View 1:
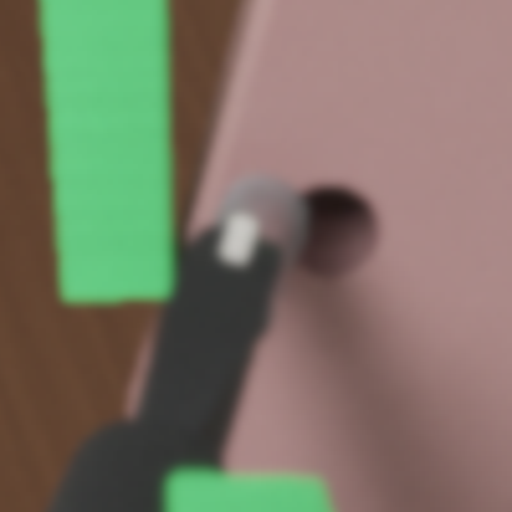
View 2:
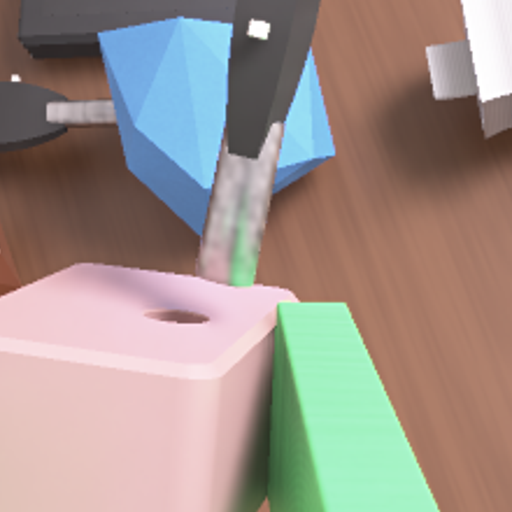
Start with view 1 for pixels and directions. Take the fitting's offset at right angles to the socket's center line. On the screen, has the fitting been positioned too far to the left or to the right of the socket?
It has been positioned too far to the left.

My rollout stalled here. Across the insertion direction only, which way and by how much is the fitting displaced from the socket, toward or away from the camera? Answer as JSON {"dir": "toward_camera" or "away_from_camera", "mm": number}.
{"dir": "toward_camera", "mm": 2}

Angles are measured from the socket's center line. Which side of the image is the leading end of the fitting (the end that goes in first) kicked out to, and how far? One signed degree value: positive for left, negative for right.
-7°

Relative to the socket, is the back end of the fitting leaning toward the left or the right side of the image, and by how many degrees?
Toward the left side, 7 degrees

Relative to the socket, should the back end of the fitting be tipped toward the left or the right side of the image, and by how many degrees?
Toward the right side, 7 degrees
